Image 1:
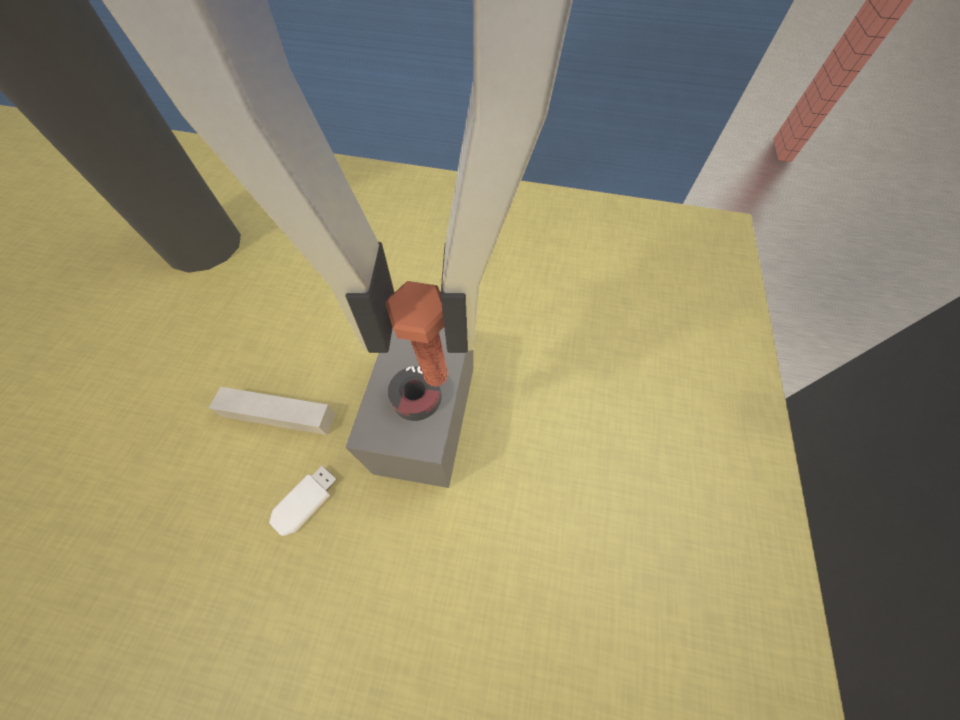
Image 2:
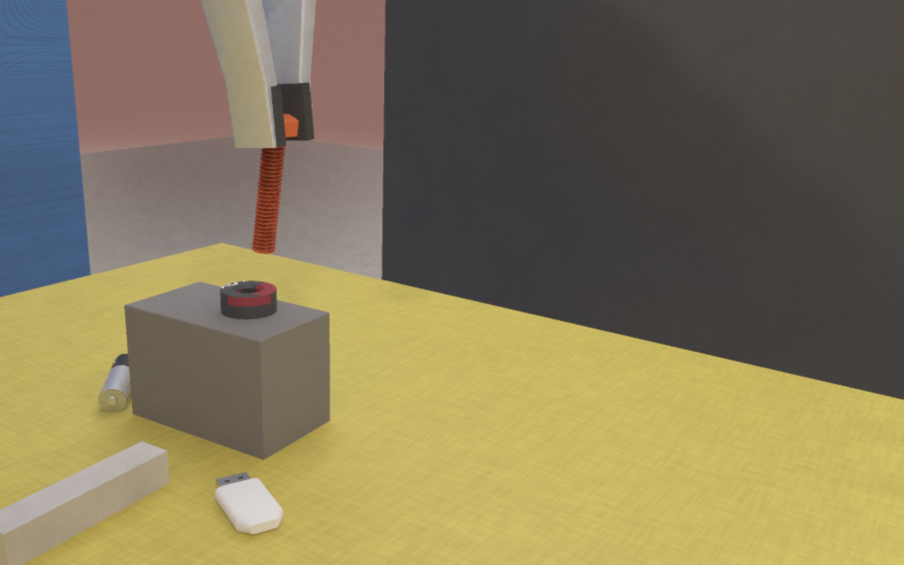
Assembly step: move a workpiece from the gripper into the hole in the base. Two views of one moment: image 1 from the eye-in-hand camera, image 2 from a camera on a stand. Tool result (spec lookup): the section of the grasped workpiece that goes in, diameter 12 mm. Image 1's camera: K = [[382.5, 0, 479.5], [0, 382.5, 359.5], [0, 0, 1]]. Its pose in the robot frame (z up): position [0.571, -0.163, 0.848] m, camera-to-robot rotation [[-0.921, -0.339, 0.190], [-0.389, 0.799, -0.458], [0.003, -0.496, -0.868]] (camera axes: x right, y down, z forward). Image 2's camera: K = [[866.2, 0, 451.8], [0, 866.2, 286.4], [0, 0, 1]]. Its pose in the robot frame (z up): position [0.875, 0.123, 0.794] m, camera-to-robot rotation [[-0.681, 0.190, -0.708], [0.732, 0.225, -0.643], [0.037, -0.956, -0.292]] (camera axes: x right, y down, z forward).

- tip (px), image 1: [436, 375]
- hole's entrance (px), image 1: [413, 388]
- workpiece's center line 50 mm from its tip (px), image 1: [423, 330]
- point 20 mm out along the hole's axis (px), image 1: [407, 371]
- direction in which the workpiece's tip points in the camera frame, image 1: [-0.01, 0.38, 0.93]
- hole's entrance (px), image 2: [248, 288]
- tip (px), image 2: [263, 250]
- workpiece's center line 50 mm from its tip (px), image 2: [272, 154]
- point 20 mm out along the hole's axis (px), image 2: [247, 249]
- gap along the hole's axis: 17 mm
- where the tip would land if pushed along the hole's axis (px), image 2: [264, 281]
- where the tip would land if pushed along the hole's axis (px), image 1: [439, 389]
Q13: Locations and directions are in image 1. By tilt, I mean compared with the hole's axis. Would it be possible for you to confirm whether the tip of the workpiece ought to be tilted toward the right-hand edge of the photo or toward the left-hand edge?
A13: It ought to be tilted toward the left-hand edge.
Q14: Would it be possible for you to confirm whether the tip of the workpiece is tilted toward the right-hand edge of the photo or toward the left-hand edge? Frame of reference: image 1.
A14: It is tilted toward the right-hand edge.
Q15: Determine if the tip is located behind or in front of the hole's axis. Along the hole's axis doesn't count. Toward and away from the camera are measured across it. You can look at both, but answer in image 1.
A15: in front
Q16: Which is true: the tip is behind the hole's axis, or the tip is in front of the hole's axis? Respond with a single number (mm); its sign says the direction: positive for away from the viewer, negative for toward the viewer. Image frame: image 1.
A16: -5
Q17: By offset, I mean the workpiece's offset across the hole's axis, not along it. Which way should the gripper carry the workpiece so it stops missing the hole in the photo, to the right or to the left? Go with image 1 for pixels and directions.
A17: It should carry it to the left.
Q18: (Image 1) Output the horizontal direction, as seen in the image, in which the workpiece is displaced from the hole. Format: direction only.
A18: right
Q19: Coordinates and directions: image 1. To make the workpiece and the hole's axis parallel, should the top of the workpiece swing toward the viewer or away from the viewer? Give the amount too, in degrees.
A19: away, 7°
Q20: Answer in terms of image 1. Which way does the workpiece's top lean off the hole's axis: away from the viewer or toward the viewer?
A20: toward
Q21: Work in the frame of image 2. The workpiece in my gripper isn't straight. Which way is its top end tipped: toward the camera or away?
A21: Toward the camera.
